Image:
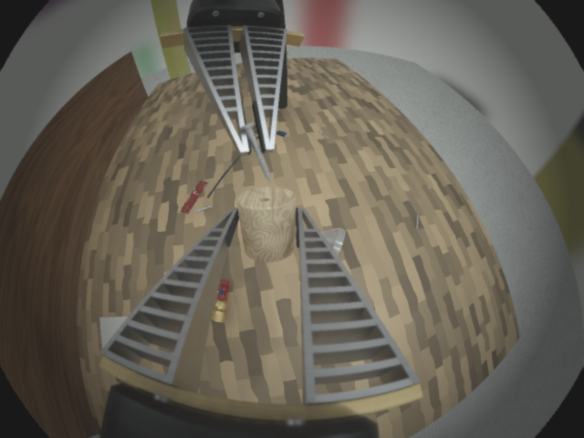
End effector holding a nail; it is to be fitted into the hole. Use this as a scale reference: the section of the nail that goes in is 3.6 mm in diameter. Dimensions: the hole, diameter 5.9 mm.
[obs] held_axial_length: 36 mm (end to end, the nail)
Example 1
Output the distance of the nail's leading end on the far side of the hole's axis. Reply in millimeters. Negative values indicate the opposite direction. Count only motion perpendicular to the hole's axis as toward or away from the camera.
-3.2
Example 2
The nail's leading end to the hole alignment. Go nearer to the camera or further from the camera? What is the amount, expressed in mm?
Further, 3.2 mm
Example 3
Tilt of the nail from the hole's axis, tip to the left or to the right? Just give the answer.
Right
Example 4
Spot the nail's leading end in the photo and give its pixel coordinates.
(270, 183)
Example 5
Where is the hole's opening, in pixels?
(264, 199)
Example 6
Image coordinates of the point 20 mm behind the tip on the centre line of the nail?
(257, 151)
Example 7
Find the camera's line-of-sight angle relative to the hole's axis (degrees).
67.8 degrees
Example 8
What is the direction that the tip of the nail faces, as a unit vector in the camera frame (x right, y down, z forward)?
[0.30, 0.77, 0.56]
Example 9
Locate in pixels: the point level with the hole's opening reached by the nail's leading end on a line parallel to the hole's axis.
(271, 201)
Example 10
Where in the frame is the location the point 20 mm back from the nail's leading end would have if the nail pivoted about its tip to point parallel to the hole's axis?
(269, 148)
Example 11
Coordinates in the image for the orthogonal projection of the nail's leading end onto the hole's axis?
(263, 181)
